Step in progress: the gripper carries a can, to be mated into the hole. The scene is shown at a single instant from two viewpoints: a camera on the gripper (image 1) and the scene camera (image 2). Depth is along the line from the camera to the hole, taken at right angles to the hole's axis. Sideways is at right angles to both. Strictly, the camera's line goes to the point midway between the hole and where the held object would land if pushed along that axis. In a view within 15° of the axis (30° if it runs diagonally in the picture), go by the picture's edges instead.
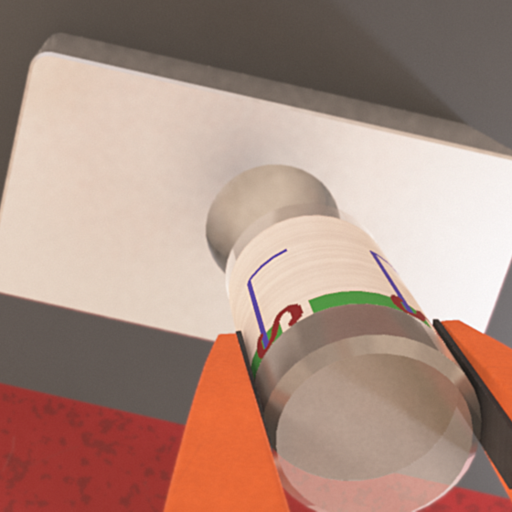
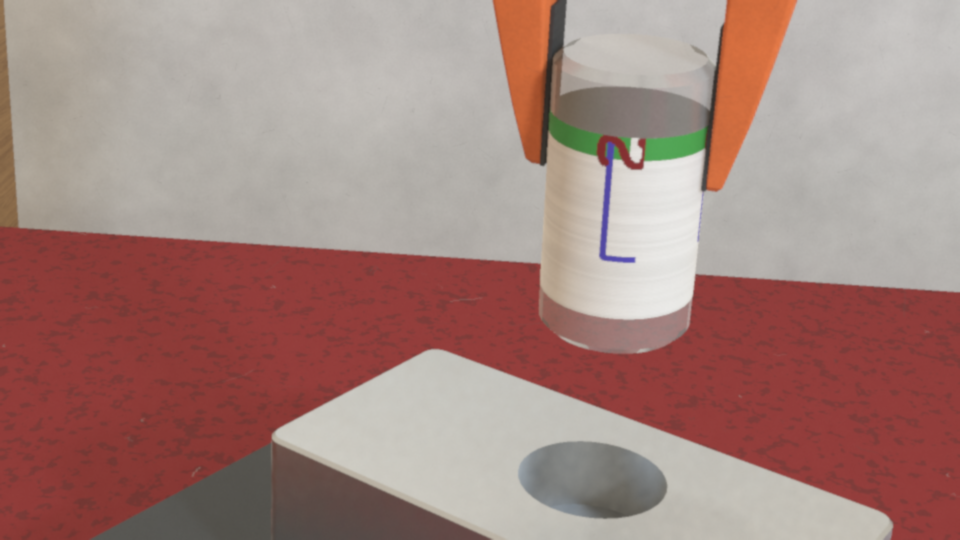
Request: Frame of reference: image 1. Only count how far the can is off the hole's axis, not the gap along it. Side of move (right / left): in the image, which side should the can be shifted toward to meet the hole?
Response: Left
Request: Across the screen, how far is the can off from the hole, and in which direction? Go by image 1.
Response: 1.5 mm to the right
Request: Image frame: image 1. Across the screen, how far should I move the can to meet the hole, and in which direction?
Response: 1.5 mm to the left
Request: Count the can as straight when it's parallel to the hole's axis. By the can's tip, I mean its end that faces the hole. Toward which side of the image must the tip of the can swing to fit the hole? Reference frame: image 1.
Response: Left
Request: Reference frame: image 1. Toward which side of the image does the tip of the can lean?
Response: Right
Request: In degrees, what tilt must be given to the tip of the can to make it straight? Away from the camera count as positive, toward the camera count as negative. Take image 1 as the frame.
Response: +2.6°
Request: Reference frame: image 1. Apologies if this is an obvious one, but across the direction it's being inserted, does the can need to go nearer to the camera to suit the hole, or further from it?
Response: further
